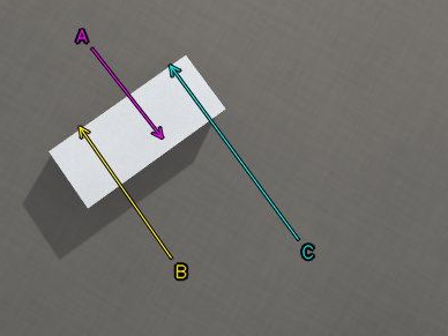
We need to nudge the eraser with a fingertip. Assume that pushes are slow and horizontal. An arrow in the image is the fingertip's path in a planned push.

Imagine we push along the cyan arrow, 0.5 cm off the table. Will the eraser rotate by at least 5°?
Yes
